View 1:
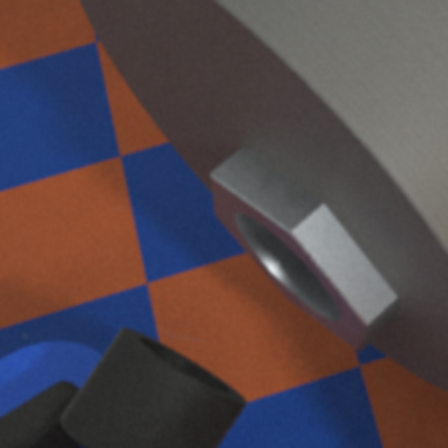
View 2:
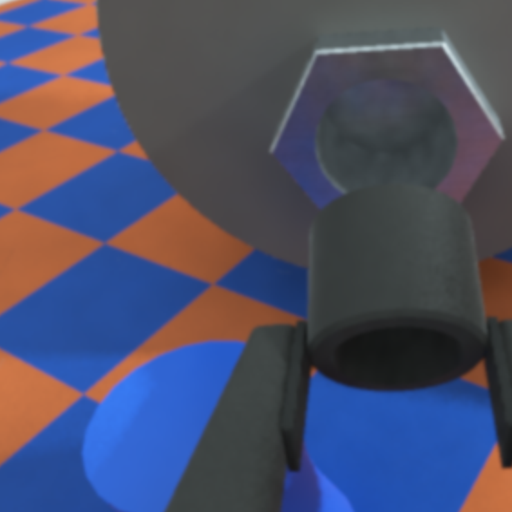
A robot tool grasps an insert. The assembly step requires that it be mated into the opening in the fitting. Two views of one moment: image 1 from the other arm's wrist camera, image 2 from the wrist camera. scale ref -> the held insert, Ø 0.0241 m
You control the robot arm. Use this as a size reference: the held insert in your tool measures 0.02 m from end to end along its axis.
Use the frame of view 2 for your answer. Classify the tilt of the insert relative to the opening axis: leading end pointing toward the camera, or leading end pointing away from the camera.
Toward
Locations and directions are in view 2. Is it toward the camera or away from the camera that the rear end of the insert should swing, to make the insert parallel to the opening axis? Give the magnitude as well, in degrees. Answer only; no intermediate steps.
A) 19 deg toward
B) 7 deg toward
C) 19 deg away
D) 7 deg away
A
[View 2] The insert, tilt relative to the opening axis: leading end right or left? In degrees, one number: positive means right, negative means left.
-2
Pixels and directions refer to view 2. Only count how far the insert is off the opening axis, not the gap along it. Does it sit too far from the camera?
Yes.
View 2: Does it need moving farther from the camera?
No.
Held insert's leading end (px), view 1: [186, 366]
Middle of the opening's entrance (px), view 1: [288, 268]
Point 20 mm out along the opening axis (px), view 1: [206, 339]
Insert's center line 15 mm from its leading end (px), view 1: [139, 434]
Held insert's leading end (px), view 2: [390, 235]
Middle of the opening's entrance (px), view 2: [386, 146]
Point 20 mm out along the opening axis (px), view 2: [386, 207]
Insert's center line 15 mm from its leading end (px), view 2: [396, 324]
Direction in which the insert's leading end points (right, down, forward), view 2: [-0.03, -0.81, 0.59]
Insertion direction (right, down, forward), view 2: [0.01, -0.57, 0.82]
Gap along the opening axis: 25.8 mm
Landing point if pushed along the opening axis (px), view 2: [389, 152]
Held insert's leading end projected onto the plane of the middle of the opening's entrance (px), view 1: [292, 273]
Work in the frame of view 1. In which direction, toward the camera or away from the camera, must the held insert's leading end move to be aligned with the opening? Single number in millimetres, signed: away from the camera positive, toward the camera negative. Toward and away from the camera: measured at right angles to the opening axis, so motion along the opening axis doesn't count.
-0.6
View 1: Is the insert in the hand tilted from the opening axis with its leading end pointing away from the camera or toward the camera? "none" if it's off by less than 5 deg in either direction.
Toward
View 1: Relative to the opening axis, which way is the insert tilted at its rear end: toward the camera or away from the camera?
Away
